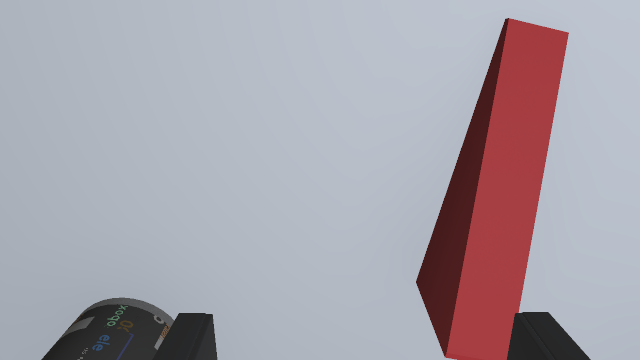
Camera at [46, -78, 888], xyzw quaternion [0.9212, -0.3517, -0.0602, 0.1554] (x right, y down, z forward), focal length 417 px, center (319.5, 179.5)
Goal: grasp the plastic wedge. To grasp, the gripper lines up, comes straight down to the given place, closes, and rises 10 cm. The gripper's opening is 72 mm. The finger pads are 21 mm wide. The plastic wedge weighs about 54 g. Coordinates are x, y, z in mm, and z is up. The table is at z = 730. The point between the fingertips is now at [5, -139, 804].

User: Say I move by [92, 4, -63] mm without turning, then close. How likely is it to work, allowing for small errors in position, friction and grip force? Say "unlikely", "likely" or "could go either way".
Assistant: could go either way

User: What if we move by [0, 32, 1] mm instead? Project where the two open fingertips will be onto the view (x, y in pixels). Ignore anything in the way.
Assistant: [114, 266] and [431, 265]

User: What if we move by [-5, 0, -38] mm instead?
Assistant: [232, 275] and [446, 275]
